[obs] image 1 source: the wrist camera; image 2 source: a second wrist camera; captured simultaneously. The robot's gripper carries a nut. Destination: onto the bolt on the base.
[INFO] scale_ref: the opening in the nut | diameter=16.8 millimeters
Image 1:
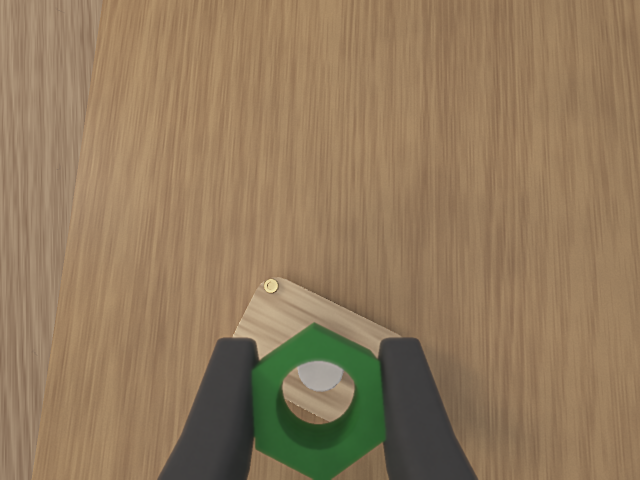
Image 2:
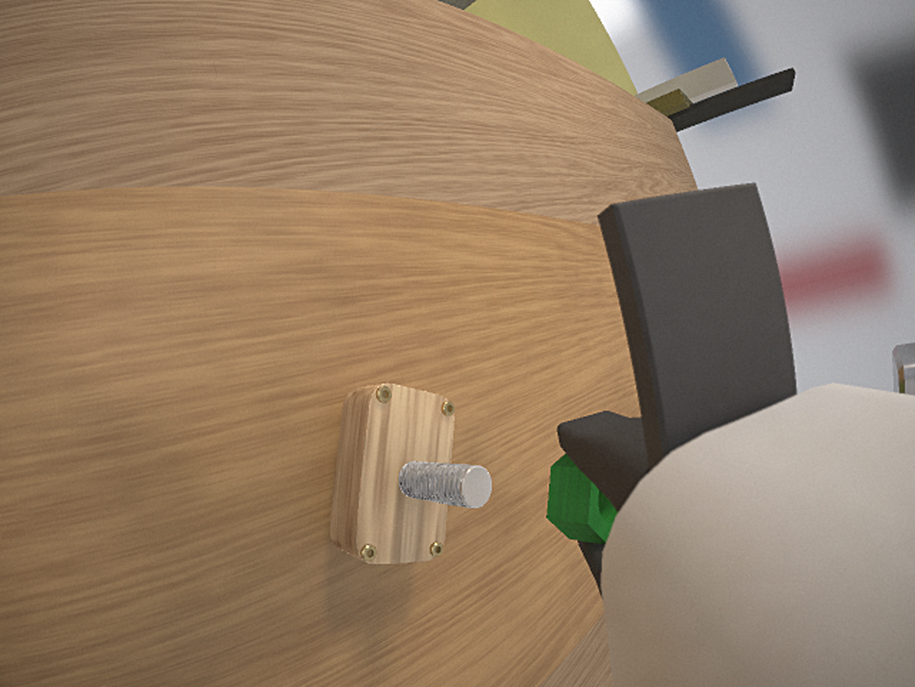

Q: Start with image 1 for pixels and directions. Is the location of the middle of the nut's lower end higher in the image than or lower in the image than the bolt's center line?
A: Higher
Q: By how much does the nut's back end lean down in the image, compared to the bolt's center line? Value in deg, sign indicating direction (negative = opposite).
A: 2
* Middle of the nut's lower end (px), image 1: (318, 386)
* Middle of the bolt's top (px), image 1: (320, 367)
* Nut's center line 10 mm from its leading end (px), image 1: (318, 399)
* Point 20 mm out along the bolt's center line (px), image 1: (319, 380)
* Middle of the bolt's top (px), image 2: (478, 487)
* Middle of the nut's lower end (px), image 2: (572, 491)
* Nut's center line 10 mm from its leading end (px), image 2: (601, 493)
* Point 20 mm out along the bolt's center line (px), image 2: (523, 491)
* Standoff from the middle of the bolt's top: 37.1 mm
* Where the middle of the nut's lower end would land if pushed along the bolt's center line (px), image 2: (482, 484)
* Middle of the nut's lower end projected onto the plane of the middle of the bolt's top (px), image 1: (321, 360)
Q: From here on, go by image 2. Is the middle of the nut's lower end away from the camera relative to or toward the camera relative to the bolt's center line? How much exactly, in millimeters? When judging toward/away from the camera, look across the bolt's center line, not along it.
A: Away, 2.2 mm
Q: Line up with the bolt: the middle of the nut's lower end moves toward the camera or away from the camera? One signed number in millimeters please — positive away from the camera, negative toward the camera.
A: -2.2
